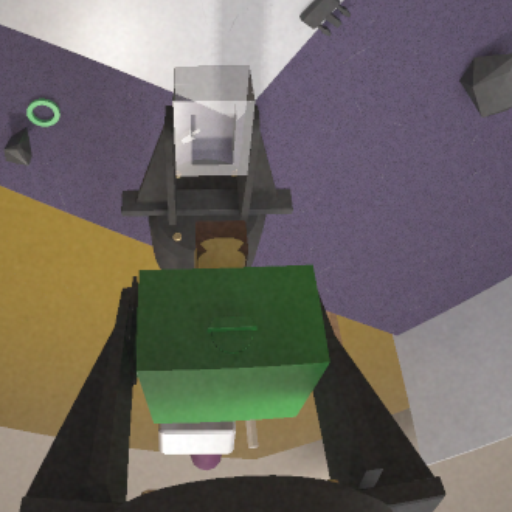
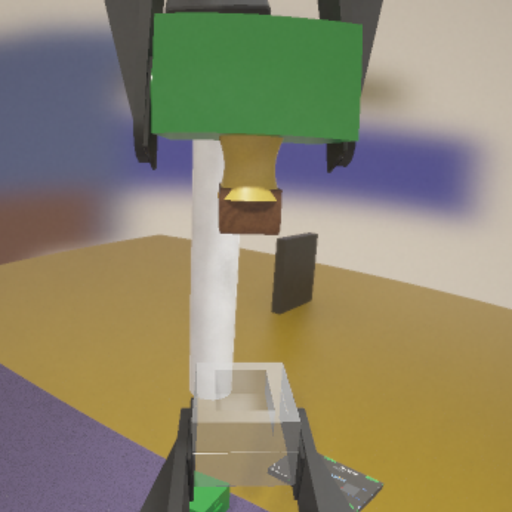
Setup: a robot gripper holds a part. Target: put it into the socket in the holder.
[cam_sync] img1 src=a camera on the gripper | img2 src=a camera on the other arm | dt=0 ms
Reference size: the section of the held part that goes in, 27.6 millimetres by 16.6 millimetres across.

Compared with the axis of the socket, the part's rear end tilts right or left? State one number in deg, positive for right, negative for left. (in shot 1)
+1

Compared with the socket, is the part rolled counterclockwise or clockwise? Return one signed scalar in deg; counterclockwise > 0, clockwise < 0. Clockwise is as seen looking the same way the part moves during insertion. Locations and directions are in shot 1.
0
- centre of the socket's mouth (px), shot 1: (213, 140)
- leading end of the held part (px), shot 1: (218, 243)
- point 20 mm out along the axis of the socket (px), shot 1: (215, 176)
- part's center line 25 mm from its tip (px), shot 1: (223, 306)
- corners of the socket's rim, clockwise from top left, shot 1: (190, 114), (236, 114), (232, 164), (191, 165)
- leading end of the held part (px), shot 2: (246, 227)
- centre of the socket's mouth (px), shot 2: (242, 388)
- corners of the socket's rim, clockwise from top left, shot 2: (215, 370), (266, 370), (275, 410), (215, 410)
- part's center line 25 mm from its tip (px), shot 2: (249, 143)
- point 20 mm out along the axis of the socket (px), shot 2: (244, 331)
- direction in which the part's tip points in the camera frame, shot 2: [-0.03, 0.92, 0.40]
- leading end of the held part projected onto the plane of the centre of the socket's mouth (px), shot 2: (242, 387)
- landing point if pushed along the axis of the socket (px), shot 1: (213, 139)
